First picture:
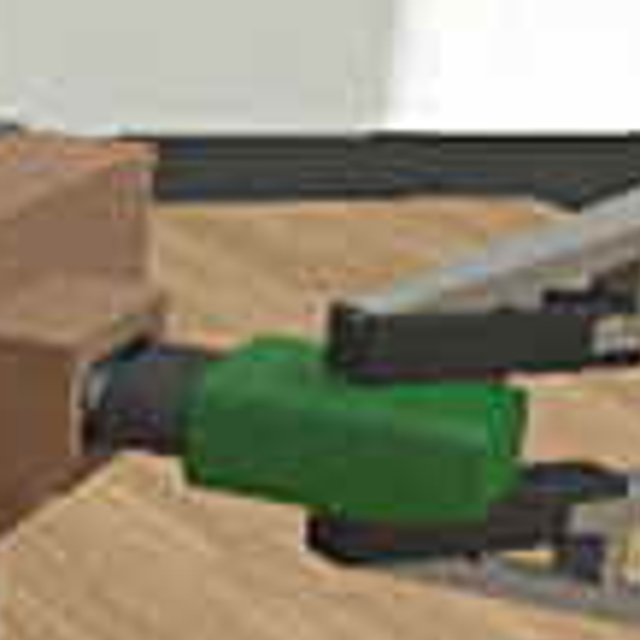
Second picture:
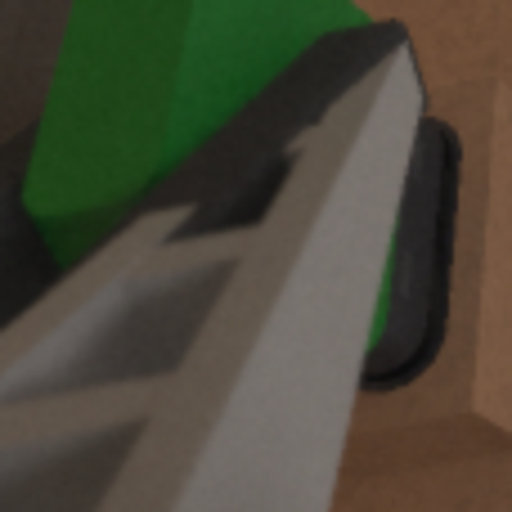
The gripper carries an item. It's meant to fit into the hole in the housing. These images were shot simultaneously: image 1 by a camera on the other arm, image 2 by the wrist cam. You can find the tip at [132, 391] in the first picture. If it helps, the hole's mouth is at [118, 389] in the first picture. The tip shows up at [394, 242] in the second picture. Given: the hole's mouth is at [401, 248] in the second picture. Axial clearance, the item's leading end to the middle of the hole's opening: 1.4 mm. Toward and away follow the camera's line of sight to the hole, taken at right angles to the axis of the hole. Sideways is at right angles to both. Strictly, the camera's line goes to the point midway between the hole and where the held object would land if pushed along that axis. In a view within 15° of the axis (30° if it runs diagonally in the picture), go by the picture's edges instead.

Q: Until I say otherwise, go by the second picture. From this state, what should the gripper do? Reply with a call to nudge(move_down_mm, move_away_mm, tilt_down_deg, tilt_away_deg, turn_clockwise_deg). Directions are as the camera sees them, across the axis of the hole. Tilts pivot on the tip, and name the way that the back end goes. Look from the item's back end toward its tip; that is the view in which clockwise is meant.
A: nudge(0.0, 0.0, 0, 0, 0)
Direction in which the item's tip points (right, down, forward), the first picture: [-0.93, -0.19, 0.31]
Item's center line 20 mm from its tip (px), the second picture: [257, 147]
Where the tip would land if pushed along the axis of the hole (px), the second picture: [402, 248]
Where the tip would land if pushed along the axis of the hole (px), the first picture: [118, 389]

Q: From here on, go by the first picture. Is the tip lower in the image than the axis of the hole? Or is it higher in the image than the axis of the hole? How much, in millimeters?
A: 0 mm
